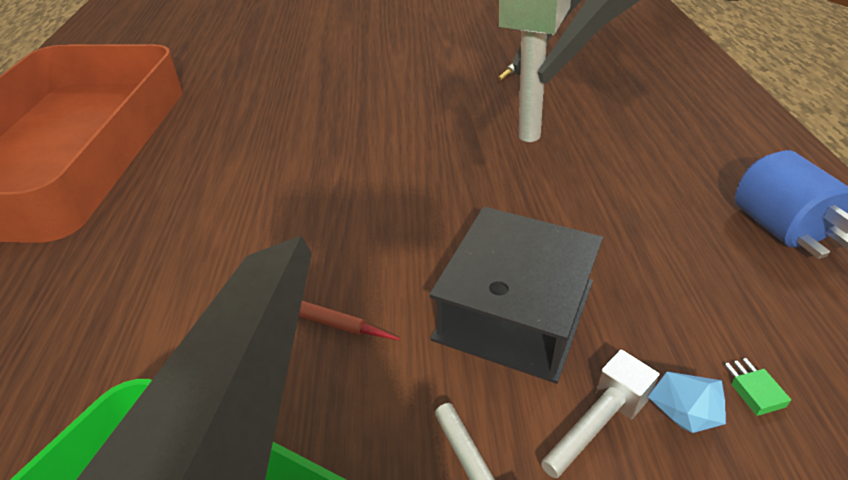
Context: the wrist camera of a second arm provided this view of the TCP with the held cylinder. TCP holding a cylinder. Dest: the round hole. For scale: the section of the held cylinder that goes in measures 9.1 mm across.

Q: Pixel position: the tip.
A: (529, 136)
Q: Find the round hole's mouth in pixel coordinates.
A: (498, 288)
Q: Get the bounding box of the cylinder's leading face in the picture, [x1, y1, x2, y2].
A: [519, 130, 539, 142]
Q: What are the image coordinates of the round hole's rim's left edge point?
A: (489, 287)
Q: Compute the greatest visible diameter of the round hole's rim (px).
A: 20
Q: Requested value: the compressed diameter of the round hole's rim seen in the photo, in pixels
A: 14
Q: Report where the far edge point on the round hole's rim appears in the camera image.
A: (499, 281)
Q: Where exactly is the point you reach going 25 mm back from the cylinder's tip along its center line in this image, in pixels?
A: (531, 83)
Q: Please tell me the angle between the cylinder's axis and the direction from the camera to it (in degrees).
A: 53
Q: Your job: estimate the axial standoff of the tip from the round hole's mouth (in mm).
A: 80.0
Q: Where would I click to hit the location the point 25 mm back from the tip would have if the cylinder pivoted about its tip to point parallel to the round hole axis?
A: (535, 80)
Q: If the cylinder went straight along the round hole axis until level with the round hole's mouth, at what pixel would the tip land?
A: (514, 274)
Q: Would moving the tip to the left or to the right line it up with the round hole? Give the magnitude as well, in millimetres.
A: 7.0 mm left
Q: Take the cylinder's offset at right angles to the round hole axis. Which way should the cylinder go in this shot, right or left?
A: It should go left.
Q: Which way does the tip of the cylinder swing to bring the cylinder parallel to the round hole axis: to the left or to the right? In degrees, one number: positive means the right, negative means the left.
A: -3
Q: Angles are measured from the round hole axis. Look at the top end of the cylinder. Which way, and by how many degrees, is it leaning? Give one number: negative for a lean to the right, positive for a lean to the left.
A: +3°
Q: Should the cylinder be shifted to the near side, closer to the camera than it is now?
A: Yes
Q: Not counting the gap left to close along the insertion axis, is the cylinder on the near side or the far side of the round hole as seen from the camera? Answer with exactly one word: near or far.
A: far
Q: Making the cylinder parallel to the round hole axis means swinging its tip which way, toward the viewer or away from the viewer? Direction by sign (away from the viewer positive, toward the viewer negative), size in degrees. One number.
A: -6
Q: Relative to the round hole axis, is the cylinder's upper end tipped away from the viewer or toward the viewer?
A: toward
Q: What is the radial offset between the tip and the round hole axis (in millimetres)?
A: 12.9
